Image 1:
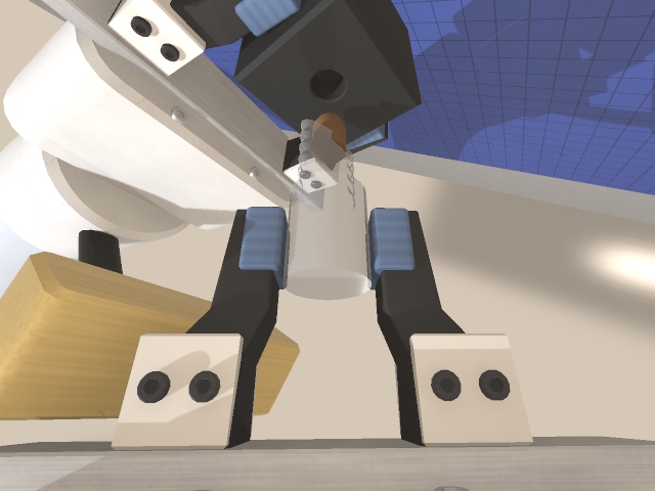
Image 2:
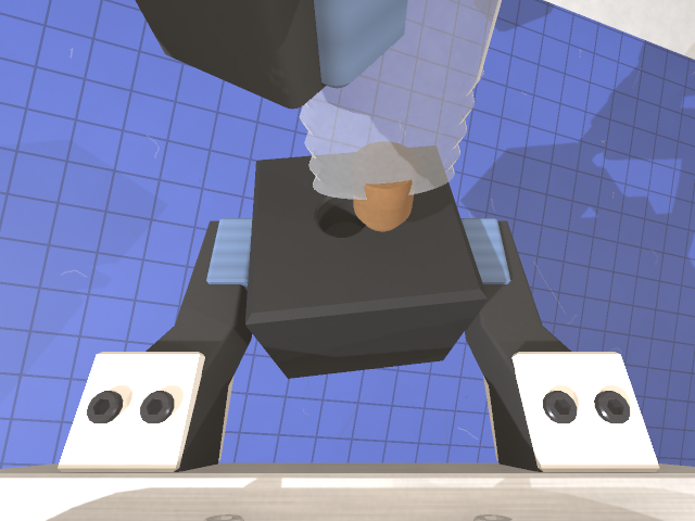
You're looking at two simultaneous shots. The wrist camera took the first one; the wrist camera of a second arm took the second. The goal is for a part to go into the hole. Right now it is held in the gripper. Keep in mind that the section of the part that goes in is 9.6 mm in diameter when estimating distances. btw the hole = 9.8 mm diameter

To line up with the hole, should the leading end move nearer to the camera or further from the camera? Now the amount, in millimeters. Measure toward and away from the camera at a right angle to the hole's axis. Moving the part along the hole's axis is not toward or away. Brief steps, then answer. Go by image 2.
Image 2: leading end at (382, 215), hole at (342, 214)
Image 1: leading end at (329, 122), hole at (328, 86)
Let g be the gap along the axis, d the offset away from image 2's camera, and s the offset to the right in image 2
s ≈ 7.1 mm
In image 2 it looks -0.7 mm out along the axis: 0.62 g + 0.78 d - 0.07 s = -0.7
In image 1 it looks 9.5 mm out along the axis: 0.6 g - 0.44 d + 0.67 s = 9.5
Solving: g = 4.9 mm, d = -4.1 mm
Final answer: 4.1 mm further
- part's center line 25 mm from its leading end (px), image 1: (328, 190)
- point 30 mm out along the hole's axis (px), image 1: (327, 170)
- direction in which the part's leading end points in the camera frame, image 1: [-0.01, -0.87, 0.50]
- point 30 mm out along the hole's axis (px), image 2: (330, 57)
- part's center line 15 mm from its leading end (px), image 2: (385, 146)
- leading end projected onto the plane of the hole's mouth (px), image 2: (380, 231)
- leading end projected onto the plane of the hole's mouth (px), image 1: (329, 110)

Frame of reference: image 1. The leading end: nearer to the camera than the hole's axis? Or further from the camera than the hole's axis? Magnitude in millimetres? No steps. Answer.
8.2 mm further

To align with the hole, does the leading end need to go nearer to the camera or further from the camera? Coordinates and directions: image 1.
nearer
